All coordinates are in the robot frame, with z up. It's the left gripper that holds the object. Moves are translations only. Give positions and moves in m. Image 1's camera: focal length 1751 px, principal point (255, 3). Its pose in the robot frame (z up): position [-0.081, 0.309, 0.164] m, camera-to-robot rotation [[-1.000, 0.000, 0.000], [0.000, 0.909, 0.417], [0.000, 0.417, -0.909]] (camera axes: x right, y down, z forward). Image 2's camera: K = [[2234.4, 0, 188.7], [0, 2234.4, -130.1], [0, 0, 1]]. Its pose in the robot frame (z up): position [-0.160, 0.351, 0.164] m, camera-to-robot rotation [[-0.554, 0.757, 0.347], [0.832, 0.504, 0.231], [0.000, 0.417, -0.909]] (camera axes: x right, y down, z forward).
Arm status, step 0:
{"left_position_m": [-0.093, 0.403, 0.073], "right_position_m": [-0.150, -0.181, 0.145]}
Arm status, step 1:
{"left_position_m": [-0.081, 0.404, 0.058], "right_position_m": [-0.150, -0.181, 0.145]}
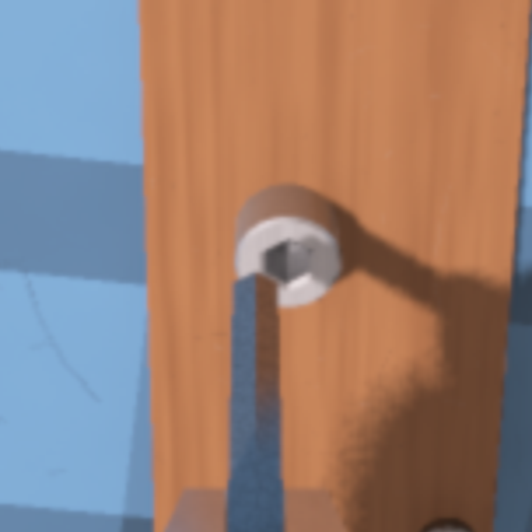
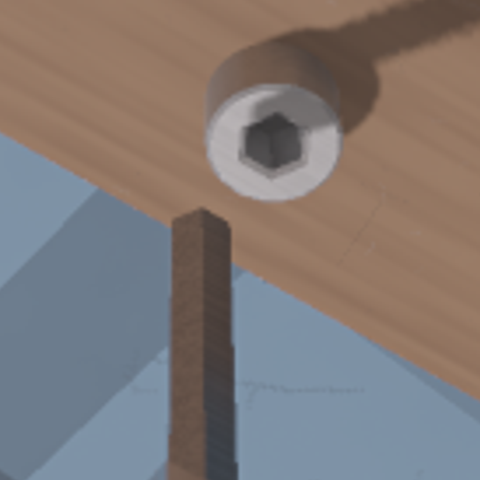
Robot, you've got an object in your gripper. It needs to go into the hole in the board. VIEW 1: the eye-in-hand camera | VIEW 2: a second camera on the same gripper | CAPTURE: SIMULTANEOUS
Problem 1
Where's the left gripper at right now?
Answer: [-0.081, 0.404, 0.058]

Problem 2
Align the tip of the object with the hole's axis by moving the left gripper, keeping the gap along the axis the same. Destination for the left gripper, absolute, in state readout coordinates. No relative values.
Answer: [-0.084, 0.409, 0.058]

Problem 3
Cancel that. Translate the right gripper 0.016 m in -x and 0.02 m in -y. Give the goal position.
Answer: [-0.166, -0.201, 0.145]
